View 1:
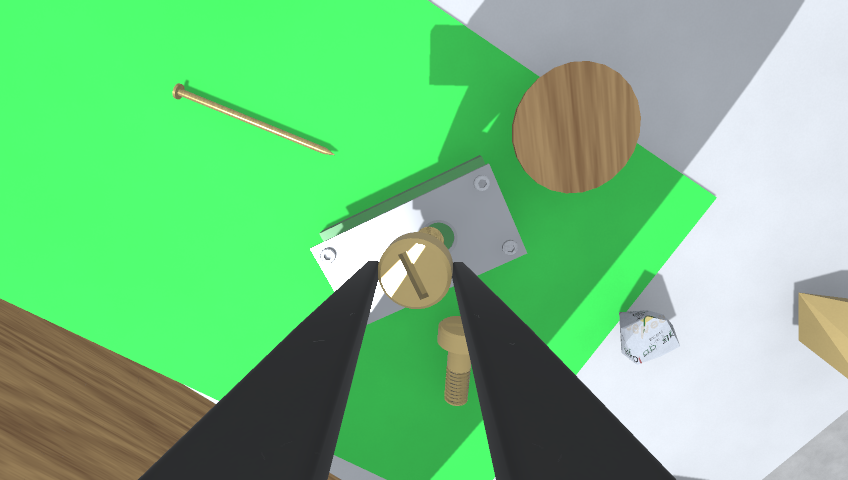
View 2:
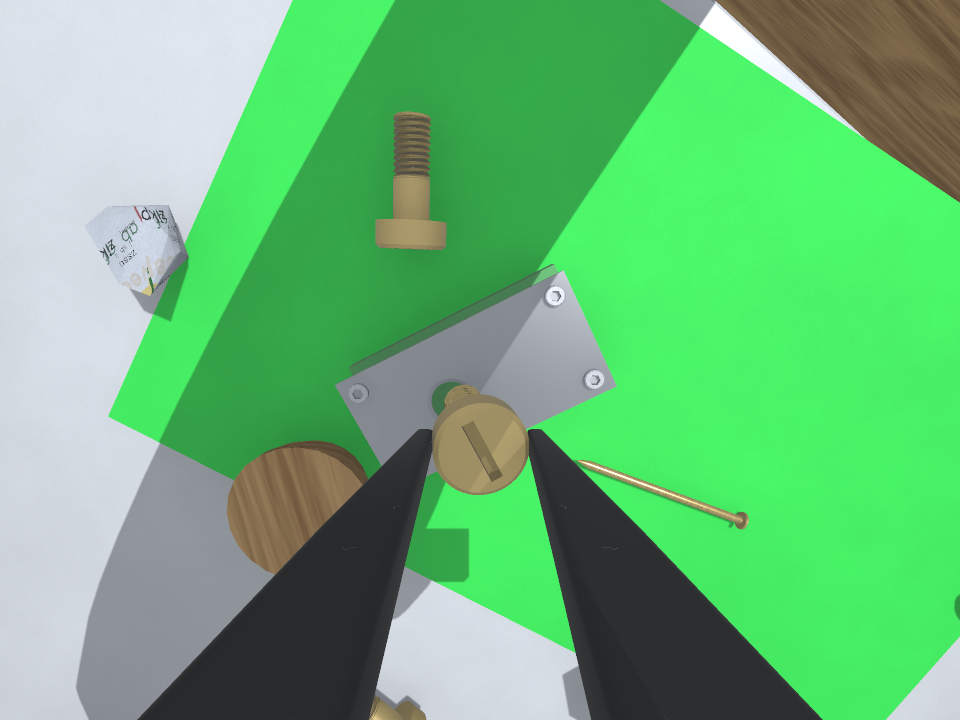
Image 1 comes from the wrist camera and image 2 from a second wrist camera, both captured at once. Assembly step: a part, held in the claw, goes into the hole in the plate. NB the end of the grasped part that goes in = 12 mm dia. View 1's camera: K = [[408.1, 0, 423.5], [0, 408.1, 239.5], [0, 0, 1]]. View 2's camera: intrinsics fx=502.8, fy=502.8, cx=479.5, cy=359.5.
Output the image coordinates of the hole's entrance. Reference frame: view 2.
(451, 402)
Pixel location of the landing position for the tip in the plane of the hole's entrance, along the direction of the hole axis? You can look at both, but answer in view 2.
(463, 400)
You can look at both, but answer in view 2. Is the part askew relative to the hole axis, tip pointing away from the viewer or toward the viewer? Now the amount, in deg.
Away, 1°
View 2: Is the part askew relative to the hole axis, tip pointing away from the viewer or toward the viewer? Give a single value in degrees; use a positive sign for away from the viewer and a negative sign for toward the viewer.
+1
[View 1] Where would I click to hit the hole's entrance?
(438, 238)
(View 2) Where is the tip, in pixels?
(463, 402)
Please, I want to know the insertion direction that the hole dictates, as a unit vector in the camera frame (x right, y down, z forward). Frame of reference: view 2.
[0.00, -0.20, 0.98]
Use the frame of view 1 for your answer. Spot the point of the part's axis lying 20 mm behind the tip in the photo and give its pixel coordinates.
(422, 255)
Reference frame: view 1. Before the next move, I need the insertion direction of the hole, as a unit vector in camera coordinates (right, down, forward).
[-0.01, -0.26, 0.96]
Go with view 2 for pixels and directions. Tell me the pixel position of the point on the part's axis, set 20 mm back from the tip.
(471, 423)
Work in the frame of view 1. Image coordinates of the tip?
(429, 240)
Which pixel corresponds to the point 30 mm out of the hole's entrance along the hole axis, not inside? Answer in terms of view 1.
(442, 262)
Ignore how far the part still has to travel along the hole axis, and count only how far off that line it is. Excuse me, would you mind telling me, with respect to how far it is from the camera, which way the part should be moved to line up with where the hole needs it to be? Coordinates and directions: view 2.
Farther from the camera
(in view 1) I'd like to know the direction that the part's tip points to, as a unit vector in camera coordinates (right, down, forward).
[0.13, -0.26, 0.96]
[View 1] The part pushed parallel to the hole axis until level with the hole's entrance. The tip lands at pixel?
(429, 239)
